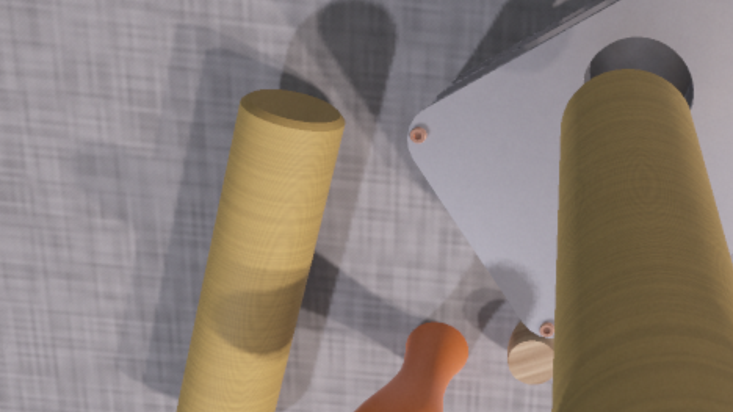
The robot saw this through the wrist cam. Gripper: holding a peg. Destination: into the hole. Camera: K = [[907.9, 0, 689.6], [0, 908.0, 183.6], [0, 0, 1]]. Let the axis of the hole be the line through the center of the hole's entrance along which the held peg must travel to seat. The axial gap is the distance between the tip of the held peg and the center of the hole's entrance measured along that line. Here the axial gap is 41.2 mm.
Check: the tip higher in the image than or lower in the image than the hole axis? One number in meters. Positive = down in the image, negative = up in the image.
-0.0008
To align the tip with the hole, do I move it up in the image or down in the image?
down
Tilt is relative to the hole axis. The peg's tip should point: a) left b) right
b
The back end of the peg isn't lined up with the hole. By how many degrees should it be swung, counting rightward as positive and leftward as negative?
-4.9°
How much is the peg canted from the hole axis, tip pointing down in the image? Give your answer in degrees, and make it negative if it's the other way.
-10.0
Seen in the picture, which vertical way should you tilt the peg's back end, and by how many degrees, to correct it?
Up, 10.0°
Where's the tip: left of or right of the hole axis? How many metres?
left, 0.0015 m
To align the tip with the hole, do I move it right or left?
right
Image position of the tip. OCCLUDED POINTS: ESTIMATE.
(626, 127)
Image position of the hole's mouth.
(637, 92)
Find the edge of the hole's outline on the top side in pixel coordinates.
(636, 36)
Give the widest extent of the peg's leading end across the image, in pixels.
115 px
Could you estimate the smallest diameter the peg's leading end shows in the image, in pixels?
103 px
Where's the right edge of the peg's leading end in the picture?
(683, 125)
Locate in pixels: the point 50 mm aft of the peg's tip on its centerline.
(640, 237)
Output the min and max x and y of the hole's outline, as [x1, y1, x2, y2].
[582, 37, 693, 146]
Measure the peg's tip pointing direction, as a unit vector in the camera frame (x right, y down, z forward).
[-0.11, -0.47, 0.87]
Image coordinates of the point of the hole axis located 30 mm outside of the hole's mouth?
(634, 119)
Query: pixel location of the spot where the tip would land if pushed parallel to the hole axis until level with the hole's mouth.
(632, 90)
